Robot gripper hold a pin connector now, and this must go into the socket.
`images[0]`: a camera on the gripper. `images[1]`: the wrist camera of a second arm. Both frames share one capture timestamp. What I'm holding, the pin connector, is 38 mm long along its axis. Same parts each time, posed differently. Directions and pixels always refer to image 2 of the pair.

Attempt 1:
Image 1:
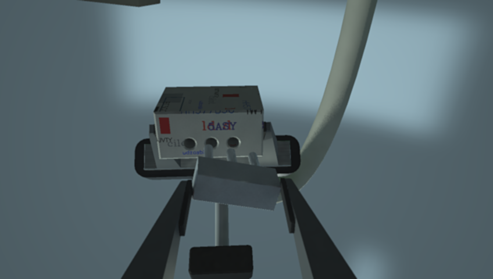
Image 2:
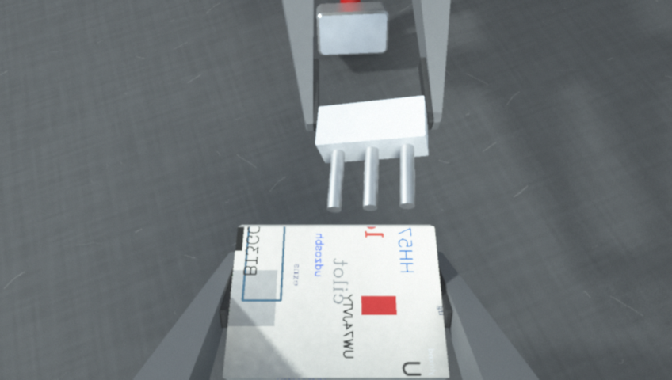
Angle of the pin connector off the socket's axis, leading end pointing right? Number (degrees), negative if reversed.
-4
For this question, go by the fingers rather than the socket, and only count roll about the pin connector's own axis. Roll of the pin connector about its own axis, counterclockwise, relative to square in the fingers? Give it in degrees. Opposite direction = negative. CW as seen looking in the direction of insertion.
-14
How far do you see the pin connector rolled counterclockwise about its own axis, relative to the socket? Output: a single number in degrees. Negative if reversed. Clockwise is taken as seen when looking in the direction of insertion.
-14
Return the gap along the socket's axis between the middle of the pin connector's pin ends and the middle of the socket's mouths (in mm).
9 mm

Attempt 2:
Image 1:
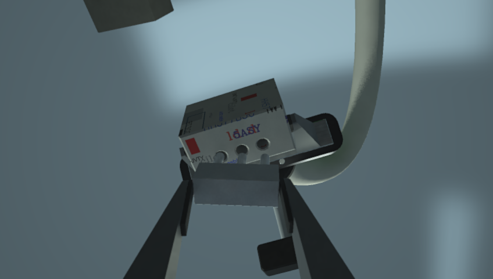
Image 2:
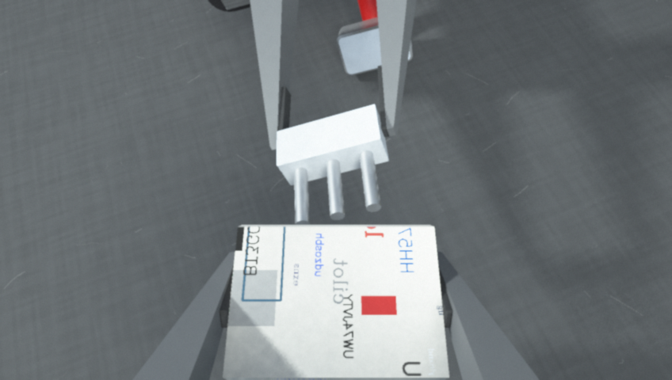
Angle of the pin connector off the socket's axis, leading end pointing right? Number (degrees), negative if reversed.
+4
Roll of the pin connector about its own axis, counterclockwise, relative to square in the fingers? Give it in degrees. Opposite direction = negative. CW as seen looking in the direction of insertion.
0
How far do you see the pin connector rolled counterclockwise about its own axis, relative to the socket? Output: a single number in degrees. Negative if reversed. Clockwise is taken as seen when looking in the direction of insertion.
-18
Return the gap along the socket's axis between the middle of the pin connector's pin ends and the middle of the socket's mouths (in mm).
6 mm

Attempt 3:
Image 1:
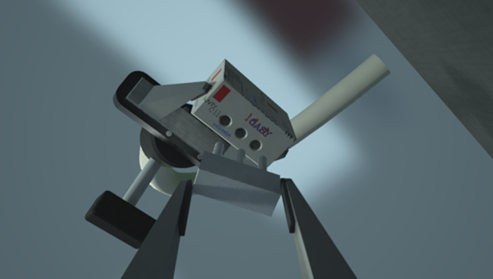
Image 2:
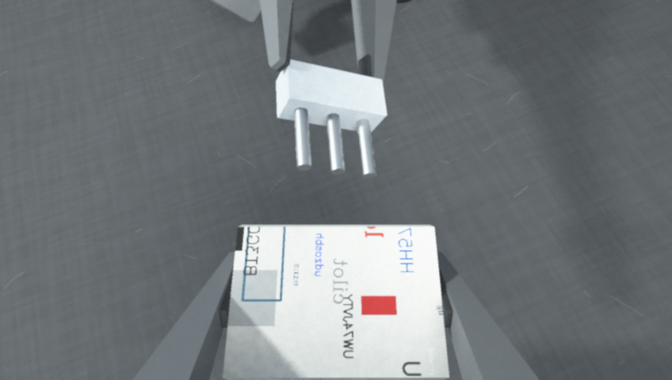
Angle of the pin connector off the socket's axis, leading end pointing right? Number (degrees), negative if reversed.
+5
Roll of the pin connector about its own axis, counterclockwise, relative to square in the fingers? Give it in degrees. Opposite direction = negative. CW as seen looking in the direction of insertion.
-19
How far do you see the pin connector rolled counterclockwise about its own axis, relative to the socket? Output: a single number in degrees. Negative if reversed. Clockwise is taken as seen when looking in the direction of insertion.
+24
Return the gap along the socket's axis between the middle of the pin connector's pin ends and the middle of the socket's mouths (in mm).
23 mm
